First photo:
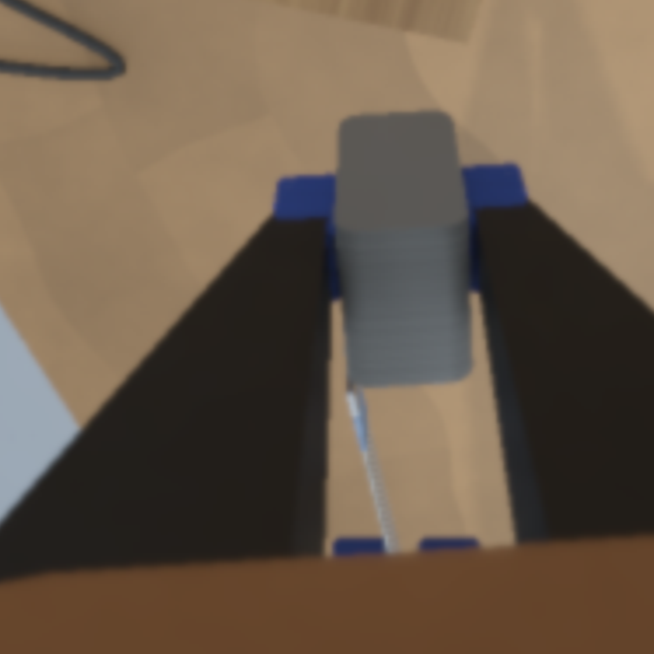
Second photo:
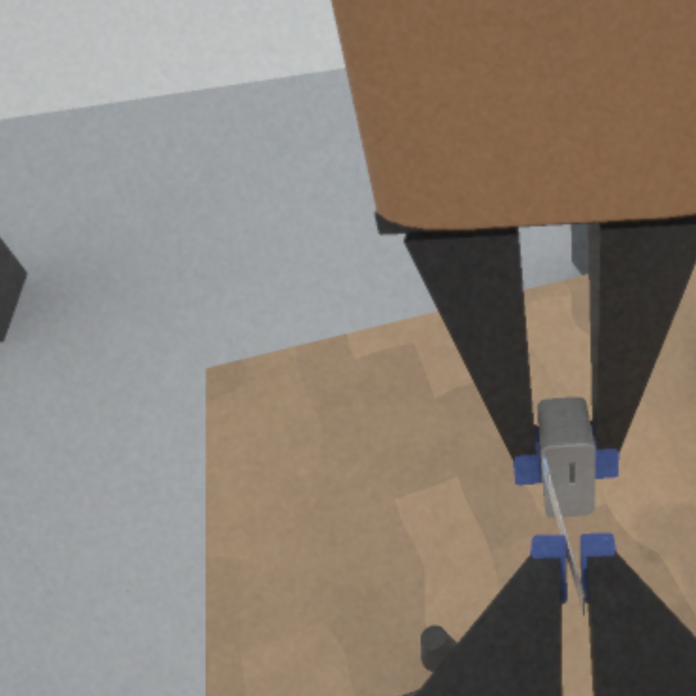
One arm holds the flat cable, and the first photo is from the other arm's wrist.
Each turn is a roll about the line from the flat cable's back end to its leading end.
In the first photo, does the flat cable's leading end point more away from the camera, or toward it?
Toward
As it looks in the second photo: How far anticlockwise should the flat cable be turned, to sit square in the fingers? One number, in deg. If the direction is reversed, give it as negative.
0
